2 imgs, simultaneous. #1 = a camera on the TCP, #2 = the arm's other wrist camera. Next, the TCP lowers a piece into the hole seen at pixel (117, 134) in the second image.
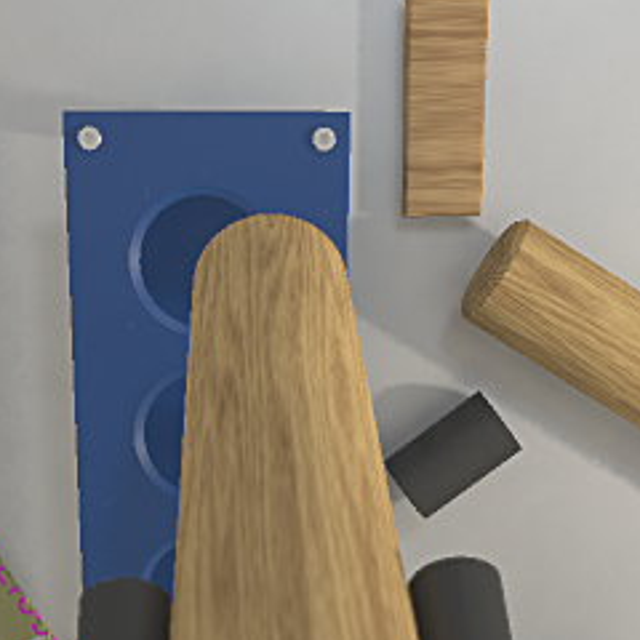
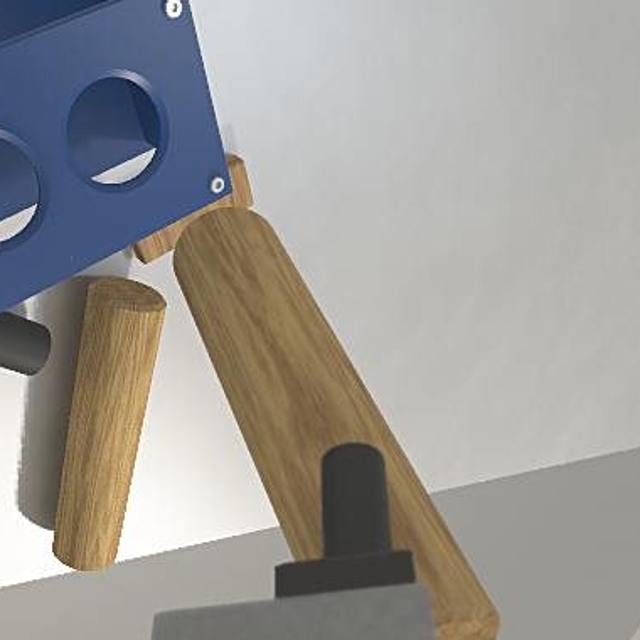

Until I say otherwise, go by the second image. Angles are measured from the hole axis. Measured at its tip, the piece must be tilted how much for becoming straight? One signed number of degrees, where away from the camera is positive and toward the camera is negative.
-10.2°

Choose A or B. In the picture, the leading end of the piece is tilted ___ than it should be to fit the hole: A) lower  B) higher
B

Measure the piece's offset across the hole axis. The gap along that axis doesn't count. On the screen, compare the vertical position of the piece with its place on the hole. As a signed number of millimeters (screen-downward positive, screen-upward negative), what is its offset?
+9 mm

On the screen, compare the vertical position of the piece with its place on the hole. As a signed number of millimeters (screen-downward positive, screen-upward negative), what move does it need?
-9 mm

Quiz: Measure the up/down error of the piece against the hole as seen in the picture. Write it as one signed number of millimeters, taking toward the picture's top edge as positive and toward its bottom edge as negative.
-9 mm

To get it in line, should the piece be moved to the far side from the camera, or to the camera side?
To the camera side, 11 mm.

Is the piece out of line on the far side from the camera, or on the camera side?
On the far side from the camera, 11 mm.

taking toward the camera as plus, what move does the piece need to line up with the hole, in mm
+11 mm
